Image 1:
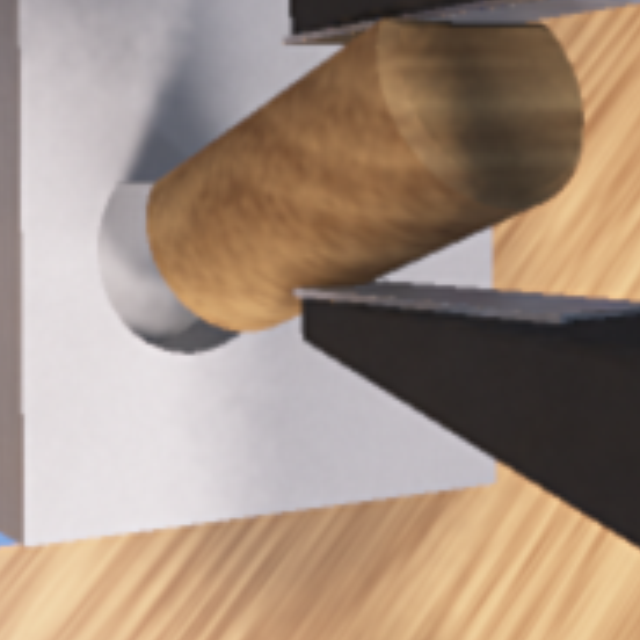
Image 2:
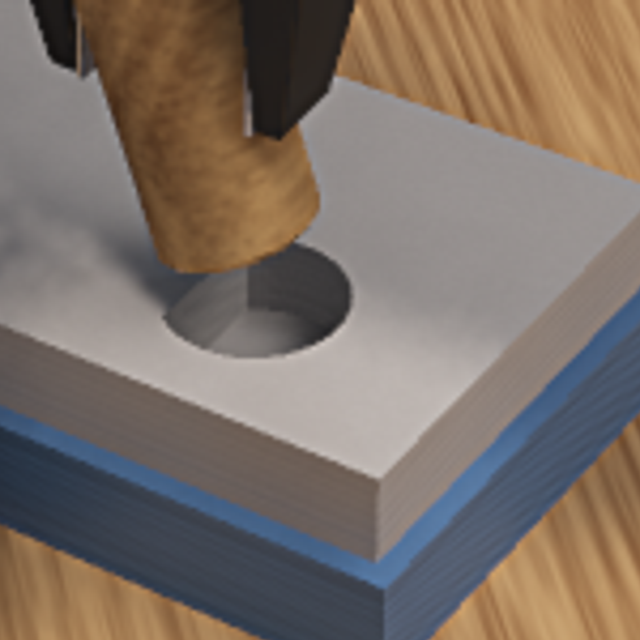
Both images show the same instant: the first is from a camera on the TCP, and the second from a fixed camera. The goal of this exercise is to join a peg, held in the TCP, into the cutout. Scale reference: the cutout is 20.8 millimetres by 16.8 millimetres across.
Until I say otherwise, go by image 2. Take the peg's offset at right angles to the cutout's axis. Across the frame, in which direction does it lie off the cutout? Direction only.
left
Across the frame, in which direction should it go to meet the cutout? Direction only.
right
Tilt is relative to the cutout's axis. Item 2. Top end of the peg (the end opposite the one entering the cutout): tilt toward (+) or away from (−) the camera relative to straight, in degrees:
-10°
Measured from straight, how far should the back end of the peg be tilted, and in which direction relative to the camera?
10°, toward the camera
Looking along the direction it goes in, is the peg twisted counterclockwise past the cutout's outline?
Yes.
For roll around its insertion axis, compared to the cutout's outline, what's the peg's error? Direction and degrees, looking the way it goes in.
Counterclockwise 2°
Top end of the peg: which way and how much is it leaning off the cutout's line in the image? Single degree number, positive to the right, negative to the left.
-16°
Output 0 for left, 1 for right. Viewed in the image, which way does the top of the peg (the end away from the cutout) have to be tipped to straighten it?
1
